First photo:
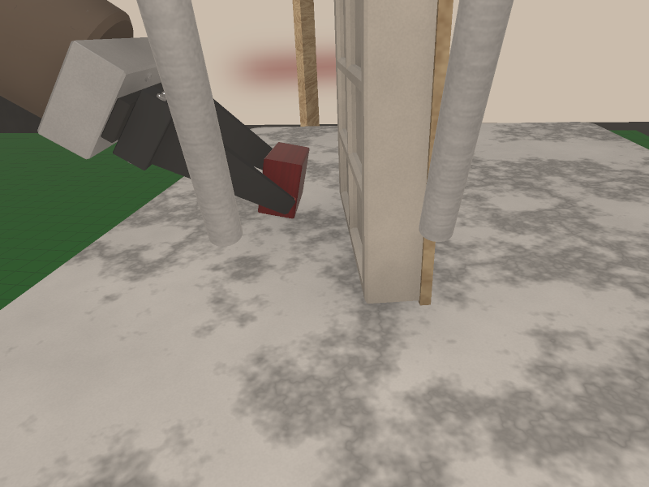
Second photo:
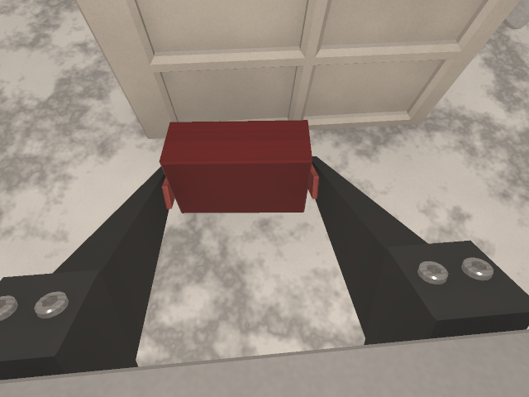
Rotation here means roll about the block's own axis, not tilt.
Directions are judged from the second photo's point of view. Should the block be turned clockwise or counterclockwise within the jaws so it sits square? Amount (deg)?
2 degrees clockwise
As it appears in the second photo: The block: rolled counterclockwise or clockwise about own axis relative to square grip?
Counterclockwise
